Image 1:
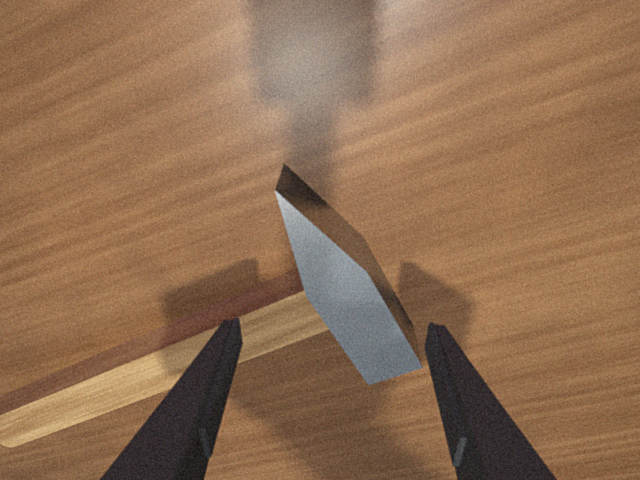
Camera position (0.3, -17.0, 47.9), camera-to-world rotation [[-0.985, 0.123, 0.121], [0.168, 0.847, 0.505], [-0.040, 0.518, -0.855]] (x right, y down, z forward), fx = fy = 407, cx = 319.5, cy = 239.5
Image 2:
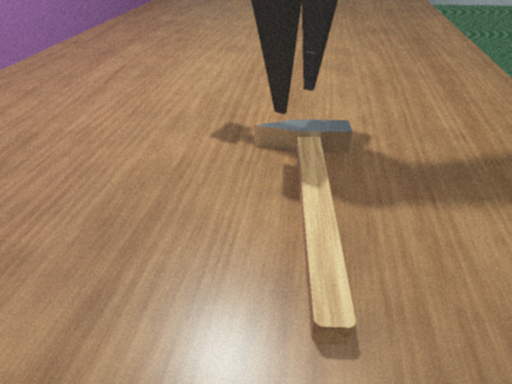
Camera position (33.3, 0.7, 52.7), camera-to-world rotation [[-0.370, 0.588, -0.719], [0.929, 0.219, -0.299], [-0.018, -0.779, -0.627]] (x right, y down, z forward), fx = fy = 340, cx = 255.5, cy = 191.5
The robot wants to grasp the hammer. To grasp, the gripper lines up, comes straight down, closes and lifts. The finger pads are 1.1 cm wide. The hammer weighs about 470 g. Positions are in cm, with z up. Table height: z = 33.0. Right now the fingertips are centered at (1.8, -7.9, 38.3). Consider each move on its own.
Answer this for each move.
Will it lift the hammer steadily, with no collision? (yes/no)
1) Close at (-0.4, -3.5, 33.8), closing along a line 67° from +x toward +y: no
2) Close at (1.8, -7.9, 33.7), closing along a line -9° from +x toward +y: yes
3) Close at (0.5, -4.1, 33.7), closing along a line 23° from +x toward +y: yes
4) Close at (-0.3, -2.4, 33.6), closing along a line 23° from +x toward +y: yes
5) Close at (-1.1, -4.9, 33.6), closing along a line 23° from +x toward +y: no
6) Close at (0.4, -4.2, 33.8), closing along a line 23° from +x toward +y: yes
